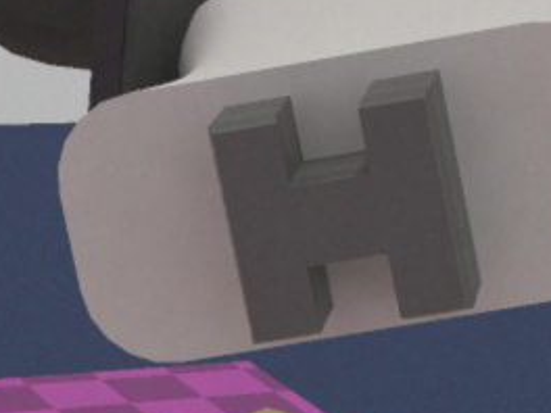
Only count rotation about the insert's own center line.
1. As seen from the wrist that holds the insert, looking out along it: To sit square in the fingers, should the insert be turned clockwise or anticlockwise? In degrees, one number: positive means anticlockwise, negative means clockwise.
16
